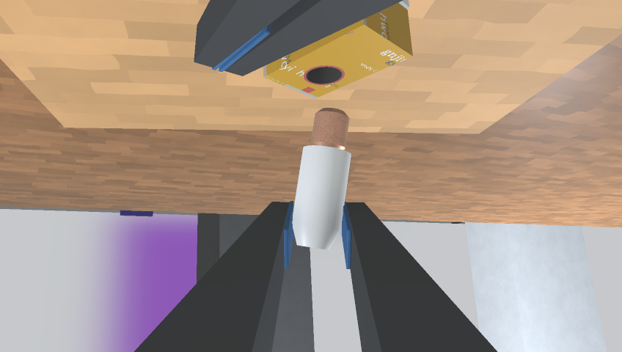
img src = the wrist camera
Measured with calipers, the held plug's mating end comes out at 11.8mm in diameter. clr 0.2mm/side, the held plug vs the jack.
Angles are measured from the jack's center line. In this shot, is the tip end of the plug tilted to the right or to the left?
It's tilted to the right.
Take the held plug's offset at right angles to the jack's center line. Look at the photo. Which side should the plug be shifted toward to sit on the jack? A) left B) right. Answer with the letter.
A
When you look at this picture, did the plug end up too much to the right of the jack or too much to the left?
right
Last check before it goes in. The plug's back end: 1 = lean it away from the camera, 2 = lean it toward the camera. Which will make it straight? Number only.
2
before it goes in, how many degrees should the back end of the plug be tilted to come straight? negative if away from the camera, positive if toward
+6°
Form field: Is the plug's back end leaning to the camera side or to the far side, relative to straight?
The back end leans 6° to the far side.
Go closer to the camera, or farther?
Closer.
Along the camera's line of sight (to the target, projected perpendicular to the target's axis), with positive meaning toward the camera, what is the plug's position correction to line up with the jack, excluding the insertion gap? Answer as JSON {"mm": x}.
{"mm": 3.9}
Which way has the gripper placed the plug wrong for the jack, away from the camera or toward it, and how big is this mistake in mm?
Away from the camera, 3.9 mm.
